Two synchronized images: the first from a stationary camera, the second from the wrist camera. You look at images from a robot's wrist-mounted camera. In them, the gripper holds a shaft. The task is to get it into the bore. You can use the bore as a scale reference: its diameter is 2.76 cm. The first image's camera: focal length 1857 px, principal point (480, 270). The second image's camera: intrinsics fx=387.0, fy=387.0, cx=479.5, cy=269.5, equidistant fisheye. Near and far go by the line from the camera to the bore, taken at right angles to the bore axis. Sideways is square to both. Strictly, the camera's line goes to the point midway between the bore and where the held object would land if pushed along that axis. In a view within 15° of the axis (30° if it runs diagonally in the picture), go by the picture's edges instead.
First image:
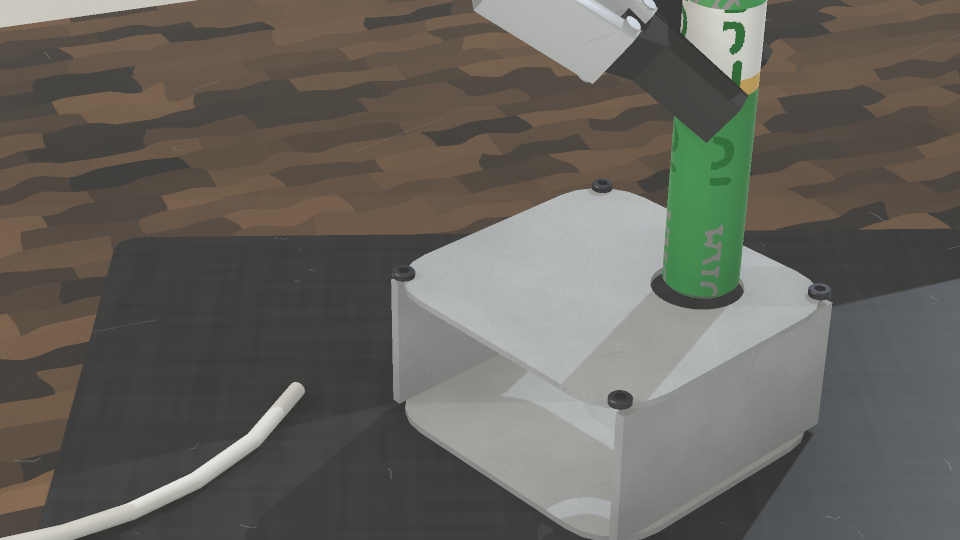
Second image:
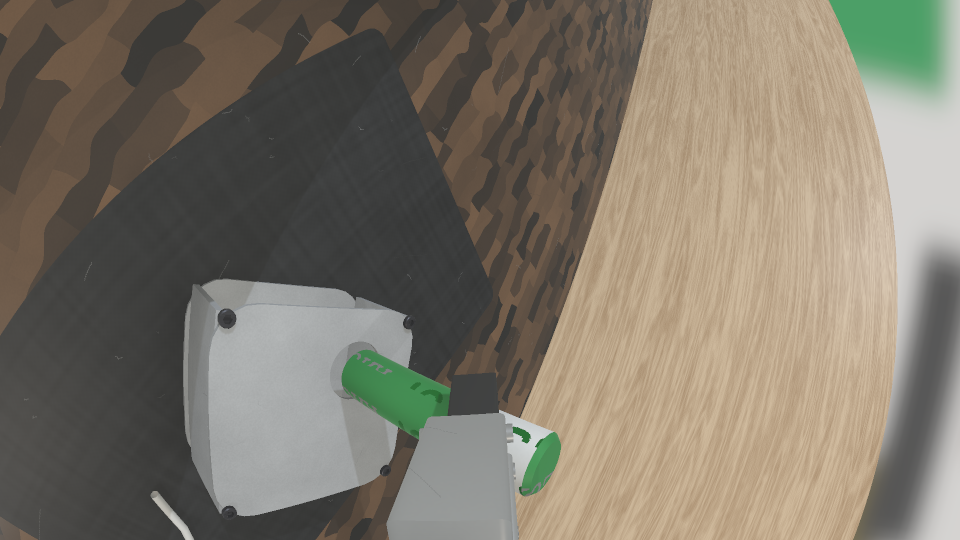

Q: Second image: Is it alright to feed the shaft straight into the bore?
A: Yes. It's lined up and straight, so slide it straight in.
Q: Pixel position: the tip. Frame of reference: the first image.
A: (700, 282)
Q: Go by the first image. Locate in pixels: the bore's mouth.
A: (697, 285)
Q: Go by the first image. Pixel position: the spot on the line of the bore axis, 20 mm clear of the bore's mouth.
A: (701, 225)
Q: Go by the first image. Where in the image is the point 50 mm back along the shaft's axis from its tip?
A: (713, 128)
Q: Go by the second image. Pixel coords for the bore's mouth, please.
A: (355, 371)
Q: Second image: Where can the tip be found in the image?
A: (359, 372)
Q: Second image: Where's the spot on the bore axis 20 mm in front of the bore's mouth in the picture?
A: (384, 388)
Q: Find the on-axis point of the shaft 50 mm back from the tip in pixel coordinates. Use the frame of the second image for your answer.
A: (443, 418)
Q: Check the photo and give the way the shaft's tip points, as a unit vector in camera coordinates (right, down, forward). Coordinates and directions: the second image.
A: [-0.80, -0.17, 0.58]
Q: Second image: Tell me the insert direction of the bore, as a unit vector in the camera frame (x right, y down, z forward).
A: [-0.79, -0.17, 0.59]
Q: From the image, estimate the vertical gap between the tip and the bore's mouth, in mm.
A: 1.5 mm
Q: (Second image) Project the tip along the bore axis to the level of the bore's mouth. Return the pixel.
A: (357, 371)
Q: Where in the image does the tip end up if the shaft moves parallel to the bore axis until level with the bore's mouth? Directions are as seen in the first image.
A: (699, 286)
